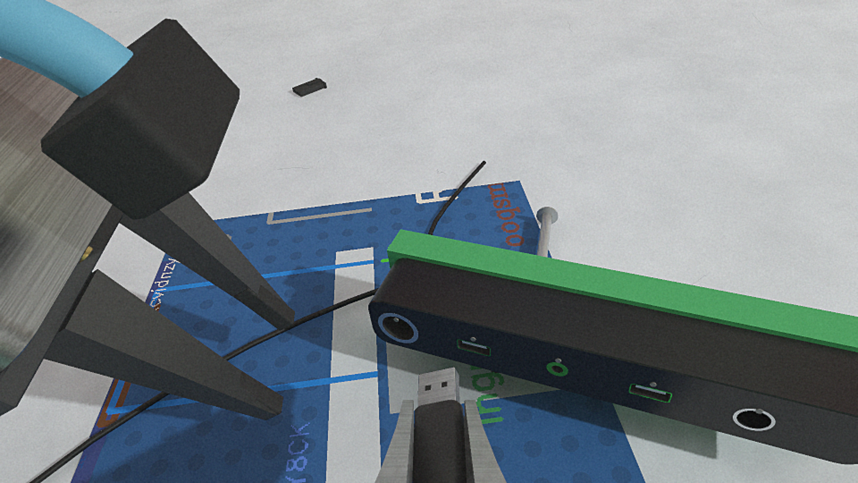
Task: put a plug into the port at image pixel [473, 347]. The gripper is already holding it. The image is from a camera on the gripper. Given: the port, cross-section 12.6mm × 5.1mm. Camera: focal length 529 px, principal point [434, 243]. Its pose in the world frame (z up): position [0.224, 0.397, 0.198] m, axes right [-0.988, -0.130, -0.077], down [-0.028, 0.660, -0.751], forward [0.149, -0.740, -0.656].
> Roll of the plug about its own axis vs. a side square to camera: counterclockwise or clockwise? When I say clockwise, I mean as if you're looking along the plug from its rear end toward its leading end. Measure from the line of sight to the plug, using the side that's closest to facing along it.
counterclockwise
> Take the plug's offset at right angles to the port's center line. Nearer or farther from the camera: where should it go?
farther
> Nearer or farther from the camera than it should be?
nearer
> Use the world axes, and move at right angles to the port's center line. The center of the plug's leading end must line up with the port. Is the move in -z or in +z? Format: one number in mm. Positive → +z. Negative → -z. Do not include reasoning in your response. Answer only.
-23
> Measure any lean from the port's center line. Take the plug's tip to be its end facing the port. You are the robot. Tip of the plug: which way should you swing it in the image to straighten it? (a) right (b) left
a
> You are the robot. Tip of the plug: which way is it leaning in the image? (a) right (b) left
b
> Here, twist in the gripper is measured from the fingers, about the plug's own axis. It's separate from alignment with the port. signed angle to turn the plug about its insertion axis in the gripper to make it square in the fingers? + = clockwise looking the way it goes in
+20°
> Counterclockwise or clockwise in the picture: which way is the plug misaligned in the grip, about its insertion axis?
counterclockwise
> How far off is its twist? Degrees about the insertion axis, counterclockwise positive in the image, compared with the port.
+15
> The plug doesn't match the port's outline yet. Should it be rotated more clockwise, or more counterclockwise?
It should be rotated more clockwise.
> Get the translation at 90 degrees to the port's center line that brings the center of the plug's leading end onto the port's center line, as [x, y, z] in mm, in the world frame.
[-1.3, 0.3, -22.7]
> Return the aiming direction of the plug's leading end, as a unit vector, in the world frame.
[0.13, -0.99, 0.00]
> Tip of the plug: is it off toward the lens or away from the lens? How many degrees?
Away from the lens, 6°
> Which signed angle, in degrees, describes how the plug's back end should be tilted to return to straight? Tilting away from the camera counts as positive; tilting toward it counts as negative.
+6°
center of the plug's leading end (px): [438, 374]
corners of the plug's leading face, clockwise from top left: [418, 374], [454, 366], [458, 374], [423, 382]
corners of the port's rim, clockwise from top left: [457, 339], [489, 347], [489, 356], [458, 347]
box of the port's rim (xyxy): [457, 339, 489, 356]
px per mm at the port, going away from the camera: 1.5
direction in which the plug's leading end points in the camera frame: [0.00, -0.66, 0.75]
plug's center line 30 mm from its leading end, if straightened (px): [400, 462]
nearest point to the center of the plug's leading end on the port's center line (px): [446, 414]
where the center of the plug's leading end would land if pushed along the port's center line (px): [468, 306]
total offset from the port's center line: 23 mm
